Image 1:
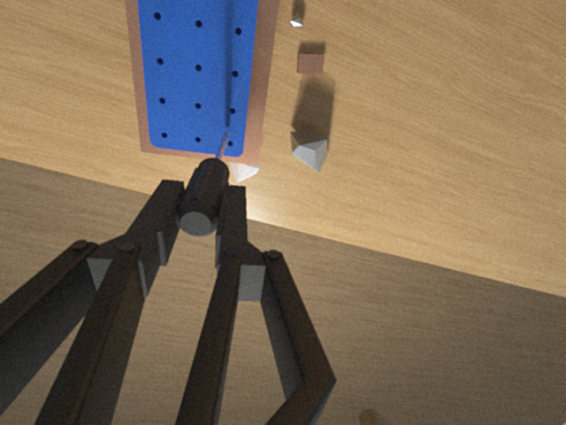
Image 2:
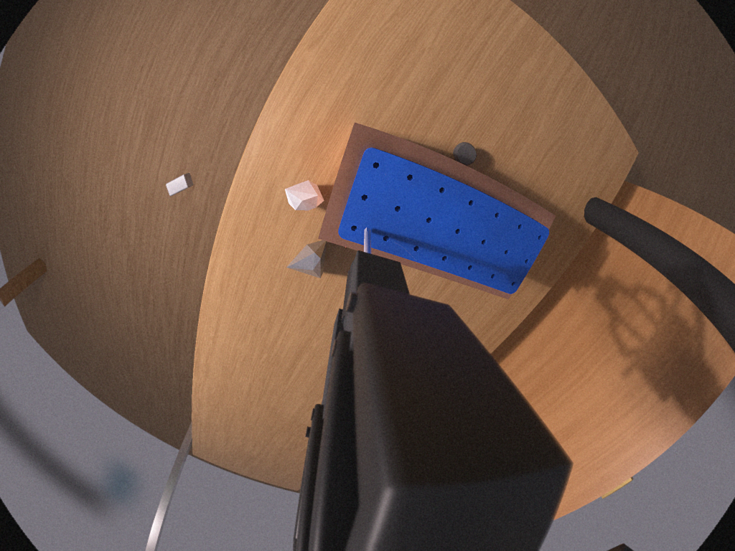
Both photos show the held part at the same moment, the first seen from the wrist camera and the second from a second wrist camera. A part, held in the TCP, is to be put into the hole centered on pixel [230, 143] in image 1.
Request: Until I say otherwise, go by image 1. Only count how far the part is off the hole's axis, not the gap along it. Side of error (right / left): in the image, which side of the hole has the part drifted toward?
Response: Left

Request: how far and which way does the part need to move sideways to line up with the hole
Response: 4 mm right

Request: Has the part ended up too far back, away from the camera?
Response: No

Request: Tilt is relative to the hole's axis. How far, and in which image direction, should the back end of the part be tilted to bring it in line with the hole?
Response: 2° to the right

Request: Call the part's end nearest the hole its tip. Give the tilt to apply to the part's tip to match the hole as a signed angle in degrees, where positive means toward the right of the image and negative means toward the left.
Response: -2°

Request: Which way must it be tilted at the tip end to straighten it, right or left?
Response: left
